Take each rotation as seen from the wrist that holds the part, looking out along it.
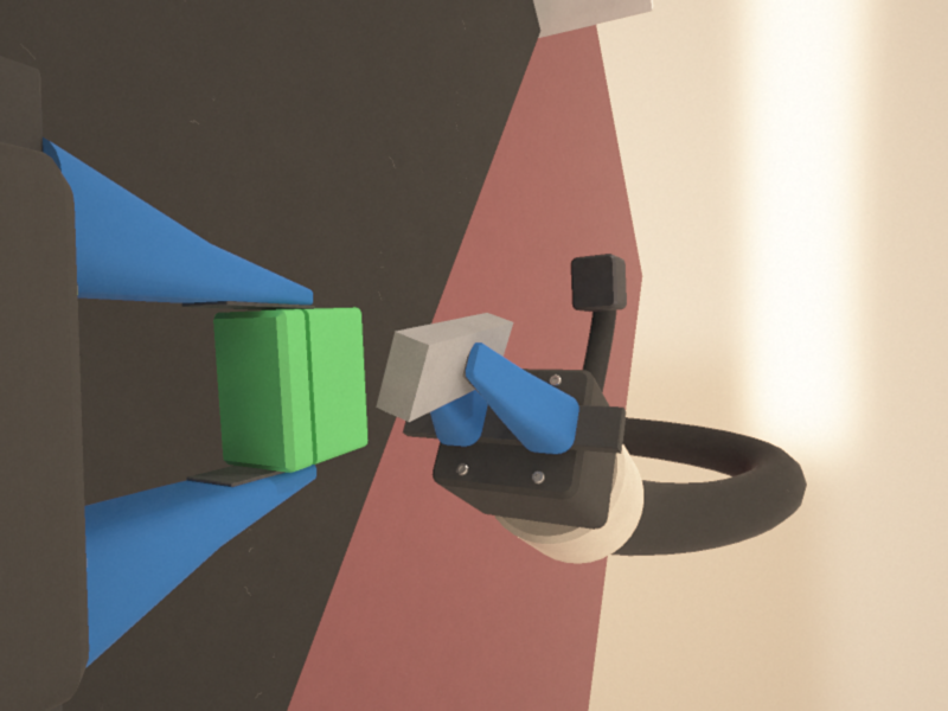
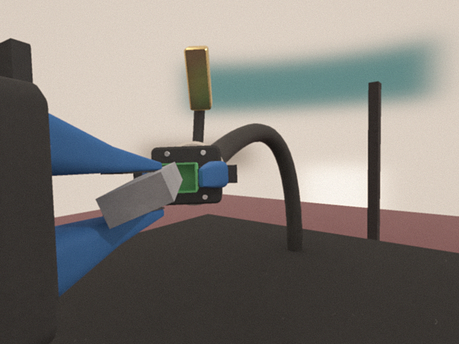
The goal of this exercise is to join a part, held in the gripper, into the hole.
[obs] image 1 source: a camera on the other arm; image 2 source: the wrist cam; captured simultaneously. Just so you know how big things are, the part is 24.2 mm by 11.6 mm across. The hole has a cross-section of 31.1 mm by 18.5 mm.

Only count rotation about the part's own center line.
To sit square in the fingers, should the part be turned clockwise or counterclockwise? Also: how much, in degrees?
clockwise, 21 deg
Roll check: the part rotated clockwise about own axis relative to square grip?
no
